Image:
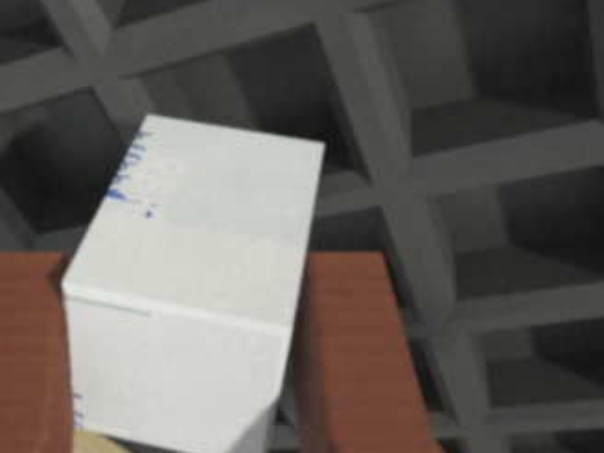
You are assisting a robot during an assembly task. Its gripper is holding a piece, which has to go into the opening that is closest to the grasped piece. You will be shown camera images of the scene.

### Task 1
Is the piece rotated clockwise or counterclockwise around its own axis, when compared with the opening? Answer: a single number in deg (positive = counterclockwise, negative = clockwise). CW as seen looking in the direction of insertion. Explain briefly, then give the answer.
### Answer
Across its leading end, its midline runs from x=151, y=184 to x=306, y=211
Matched to the opening, that would run from x=158, y=211 to x=303, y=182
So it's rolled about 26° clockwise
Answer: -26

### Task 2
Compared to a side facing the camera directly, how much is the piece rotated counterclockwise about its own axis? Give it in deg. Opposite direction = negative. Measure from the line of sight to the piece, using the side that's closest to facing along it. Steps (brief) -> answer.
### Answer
Across its leading end, its midline runs from x=151, y=184 to x=306, y=211
Square to the camera, that would run from x=153, y=174 to x=303, y=221
So it's rolled about 9° counterclockwise
Answer: 9

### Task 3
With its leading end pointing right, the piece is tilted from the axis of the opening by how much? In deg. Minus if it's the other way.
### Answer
4

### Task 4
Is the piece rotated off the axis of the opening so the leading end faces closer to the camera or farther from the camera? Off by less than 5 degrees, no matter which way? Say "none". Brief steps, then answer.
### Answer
If it were straight, the piece would be seen about 44° from end-on
It's seen about 37° from end-on
Its tail end leans 44 - 37 = 7° closer to the camera, so its leading end points farther from the camera
Answer: Farther

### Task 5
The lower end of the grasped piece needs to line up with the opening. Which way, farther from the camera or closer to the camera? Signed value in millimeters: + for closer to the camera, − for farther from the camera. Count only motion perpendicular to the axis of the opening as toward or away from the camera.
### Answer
3.8
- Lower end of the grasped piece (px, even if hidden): x=227, y=197
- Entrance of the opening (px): x=247, y=134
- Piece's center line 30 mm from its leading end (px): x=172, y=373
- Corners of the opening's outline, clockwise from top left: x=135, y=87, x=303, y=40, x=355, y=179, x=203, y=210
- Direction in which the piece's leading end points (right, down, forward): [0.23, -0.61, 0.75]
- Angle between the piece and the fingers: 23 degrees
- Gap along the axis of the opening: 8.4 mm
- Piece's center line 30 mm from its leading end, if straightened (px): x=188, y=398
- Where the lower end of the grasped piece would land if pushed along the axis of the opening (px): x=236, y=154
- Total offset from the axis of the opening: 3.9 mm
